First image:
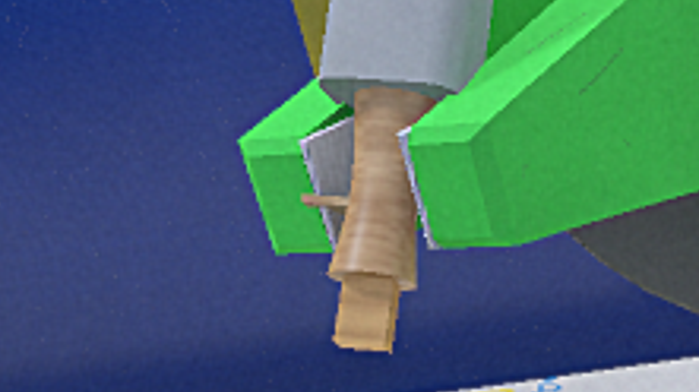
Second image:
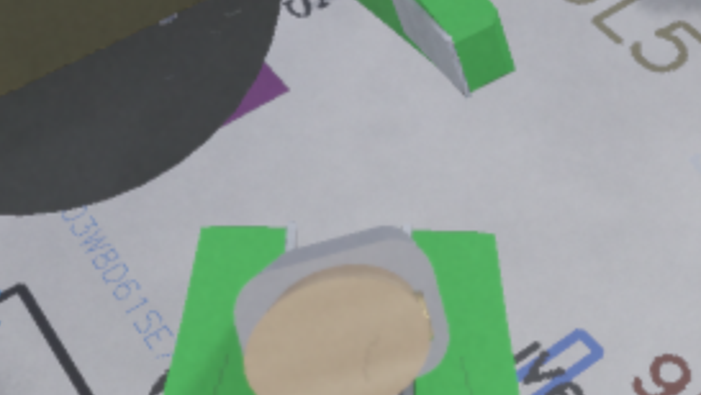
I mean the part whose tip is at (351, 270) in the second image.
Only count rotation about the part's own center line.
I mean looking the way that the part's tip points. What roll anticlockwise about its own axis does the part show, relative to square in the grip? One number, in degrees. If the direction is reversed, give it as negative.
16
